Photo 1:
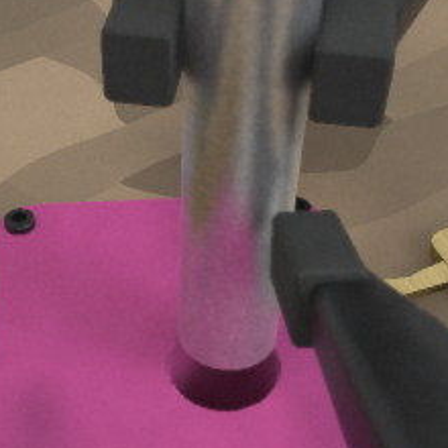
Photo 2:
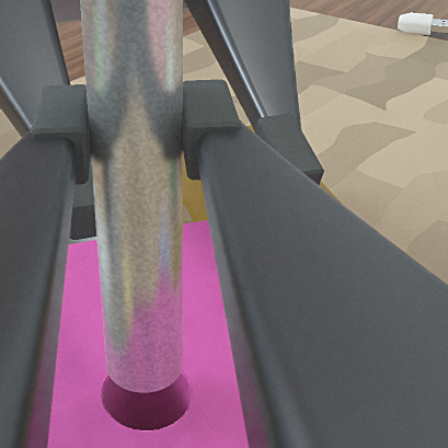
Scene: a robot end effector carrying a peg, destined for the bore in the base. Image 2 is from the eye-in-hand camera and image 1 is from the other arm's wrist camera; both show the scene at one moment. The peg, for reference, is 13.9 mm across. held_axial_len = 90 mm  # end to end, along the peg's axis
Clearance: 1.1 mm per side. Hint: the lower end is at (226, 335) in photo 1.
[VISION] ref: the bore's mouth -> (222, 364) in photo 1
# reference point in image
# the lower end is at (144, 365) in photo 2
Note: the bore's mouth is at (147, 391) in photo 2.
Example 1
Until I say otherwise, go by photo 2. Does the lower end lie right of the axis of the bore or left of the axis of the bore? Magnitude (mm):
0.3 mm left
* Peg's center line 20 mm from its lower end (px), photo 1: (234, 233)
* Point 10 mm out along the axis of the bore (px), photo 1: (226, 319)
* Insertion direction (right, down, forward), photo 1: [0.02, 0.70, 0.72]
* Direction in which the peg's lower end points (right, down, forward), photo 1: [0.02, 0.70, 0.71]
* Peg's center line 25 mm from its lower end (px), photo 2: (140, 253)
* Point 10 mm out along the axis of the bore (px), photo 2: (145, 351)
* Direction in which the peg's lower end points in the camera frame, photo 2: [0.03, 0.89, 0.45]
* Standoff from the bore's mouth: 6.6 mm
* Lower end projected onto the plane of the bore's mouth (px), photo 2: (145, 391)
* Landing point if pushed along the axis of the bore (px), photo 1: (224, 364)
